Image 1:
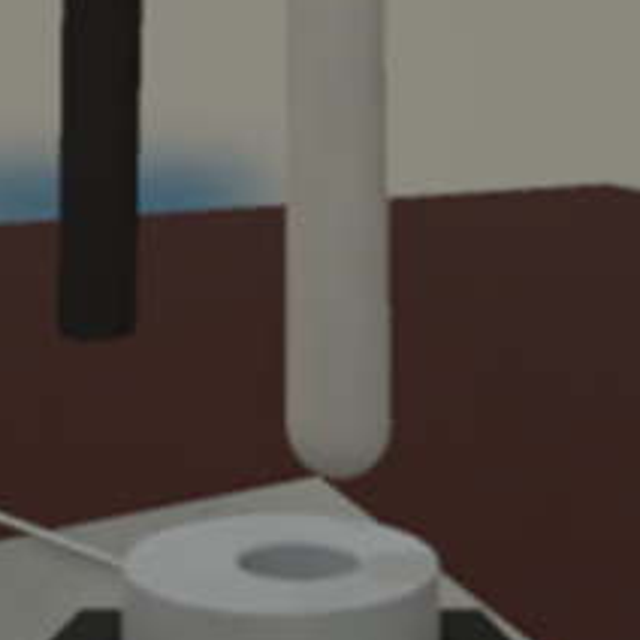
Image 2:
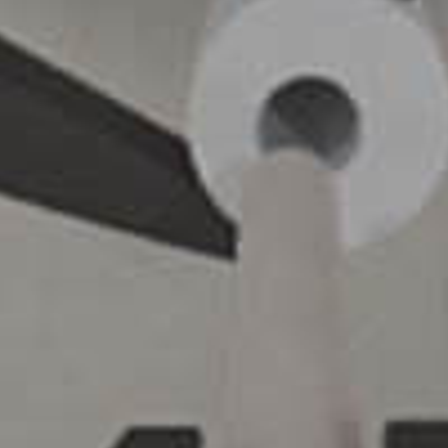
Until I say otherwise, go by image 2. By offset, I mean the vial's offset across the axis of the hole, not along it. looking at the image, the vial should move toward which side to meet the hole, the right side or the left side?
the right side
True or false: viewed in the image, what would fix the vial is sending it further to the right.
True
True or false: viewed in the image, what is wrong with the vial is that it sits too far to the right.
False
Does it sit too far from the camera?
Yes.
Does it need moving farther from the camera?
No.
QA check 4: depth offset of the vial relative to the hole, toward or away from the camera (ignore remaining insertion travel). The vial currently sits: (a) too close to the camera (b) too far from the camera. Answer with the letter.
b
